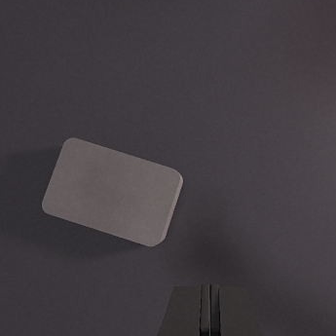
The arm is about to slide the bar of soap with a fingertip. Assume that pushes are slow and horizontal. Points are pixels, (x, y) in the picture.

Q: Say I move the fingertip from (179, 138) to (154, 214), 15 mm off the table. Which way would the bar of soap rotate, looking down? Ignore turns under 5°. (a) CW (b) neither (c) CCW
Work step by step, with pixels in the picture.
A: In the picture, it goes mostly down.
The center of mass is at (116, 192).
The push's line passes right of the center of mass.
Pushing down, right of the center of mass, turns it clockwise.
Answer: a
